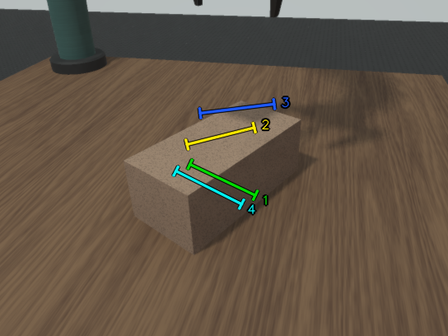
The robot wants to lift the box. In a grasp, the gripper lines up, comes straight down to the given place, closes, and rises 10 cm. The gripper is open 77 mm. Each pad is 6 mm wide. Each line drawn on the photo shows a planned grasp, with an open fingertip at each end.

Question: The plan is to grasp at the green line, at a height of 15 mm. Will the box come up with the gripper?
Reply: Yes.
